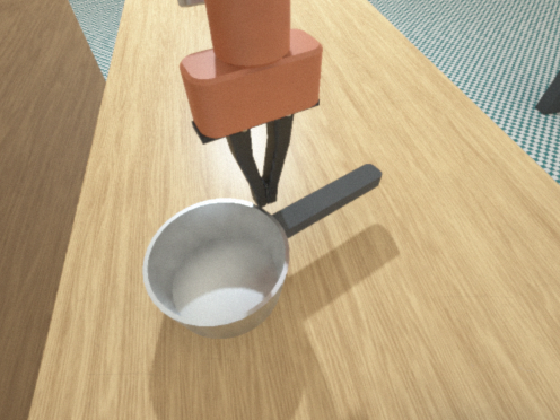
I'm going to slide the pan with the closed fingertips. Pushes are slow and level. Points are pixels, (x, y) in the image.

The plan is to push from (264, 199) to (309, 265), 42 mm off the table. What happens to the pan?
It slides, and turns clockwise by about 45° (seen from above).
